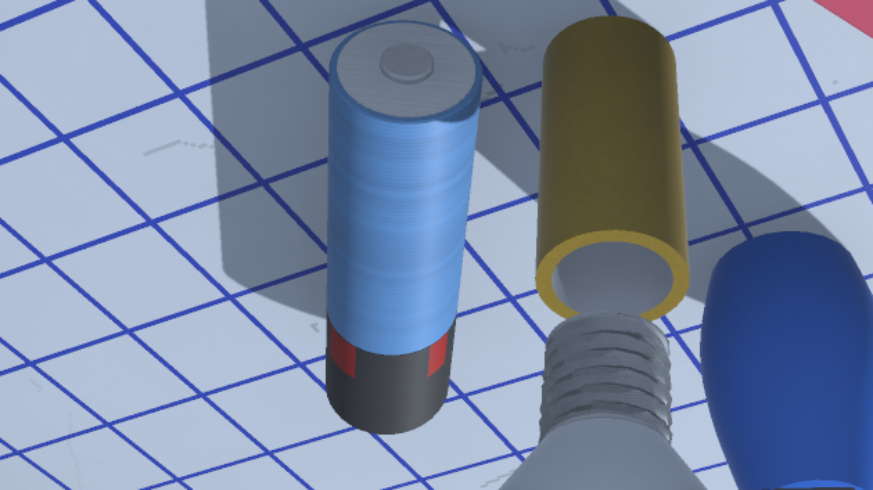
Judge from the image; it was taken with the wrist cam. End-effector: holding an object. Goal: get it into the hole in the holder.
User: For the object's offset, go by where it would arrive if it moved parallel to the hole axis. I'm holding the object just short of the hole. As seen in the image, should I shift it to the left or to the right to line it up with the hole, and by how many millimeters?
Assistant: To the right, 0.6 mm

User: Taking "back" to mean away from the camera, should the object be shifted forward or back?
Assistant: back

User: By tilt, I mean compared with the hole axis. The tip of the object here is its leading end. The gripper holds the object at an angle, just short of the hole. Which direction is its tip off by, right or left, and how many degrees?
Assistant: Right, 2 degrees

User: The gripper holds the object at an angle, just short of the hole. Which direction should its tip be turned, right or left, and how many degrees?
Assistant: Left, 2 degrees
